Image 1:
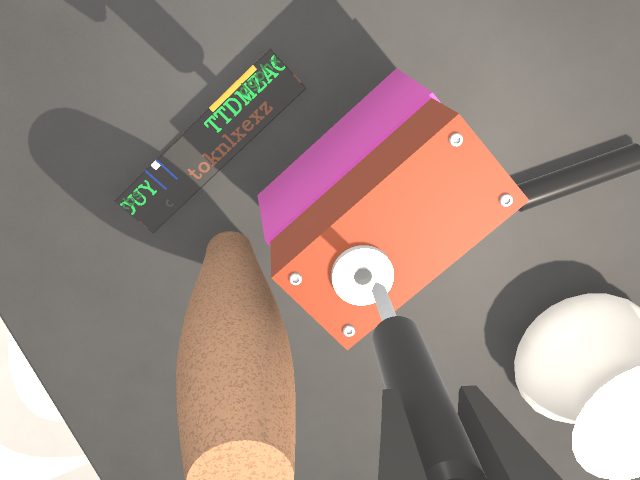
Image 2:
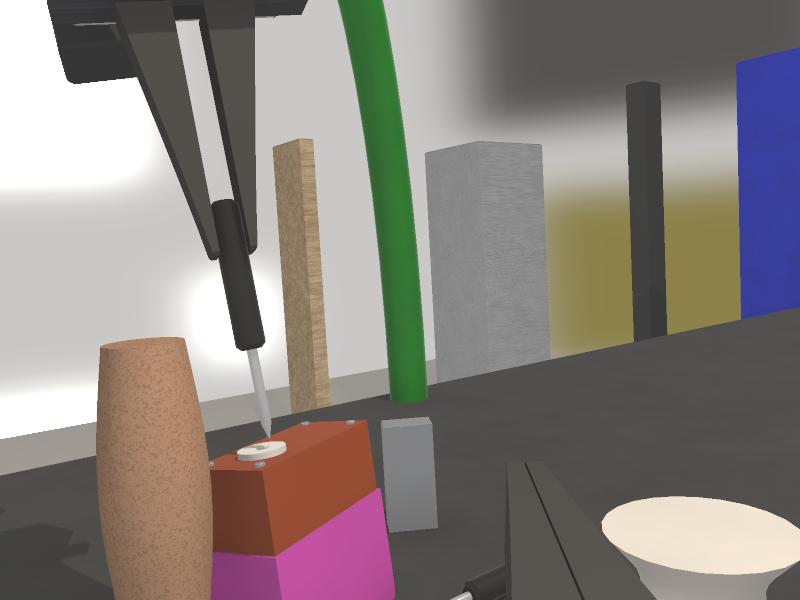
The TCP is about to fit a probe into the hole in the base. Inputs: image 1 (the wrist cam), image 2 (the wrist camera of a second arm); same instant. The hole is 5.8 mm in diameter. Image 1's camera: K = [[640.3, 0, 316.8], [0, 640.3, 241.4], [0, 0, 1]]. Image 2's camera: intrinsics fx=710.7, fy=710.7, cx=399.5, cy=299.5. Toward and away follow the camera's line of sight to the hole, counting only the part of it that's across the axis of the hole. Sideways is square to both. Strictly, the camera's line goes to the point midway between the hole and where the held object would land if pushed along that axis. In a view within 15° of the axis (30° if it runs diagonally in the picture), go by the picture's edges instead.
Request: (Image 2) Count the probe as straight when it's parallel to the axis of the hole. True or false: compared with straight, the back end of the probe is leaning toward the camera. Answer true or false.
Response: false
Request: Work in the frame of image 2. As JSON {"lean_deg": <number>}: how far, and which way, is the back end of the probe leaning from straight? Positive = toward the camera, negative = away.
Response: {"lean_deg": -3}
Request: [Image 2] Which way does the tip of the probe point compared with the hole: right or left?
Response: Right
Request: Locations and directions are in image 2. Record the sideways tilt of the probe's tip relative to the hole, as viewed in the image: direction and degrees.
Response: Right, 3°
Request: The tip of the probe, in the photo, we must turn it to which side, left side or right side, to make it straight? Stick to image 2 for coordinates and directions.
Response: left
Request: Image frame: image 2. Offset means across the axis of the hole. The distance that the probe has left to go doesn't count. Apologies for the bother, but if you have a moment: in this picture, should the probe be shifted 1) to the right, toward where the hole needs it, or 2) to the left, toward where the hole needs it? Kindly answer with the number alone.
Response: 2
